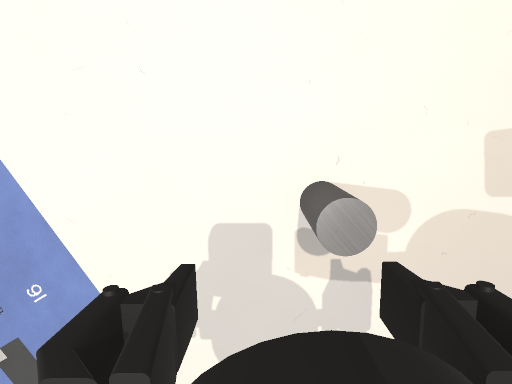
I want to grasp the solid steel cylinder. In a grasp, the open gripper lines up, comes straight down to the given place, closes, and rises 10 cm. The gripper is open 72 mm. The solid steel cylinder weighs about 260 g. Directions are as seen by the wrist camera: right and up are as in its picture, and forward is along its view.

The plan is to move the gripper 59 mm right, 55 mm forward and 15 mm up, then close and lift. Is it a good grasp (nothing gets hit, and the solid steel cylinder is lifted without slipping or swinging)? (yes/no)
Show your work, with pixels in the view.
Open fingertips: [318, 235] and [445, 233]
Their height above the table: 22 mm
Way in: a finger hits the solid steel cylinder at [320, 234].
Answer: no

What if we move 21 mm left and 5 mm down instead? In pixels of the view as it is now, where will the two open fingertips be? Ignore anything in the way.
[142, 303] and [325, 301]

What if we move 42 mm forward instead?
[212, 265] and [347, 264]

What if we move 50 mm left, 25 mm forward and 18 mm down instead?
[101, 312] and [253, 310]

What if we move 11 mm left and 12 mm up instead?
[167, 261] and [351, 259]
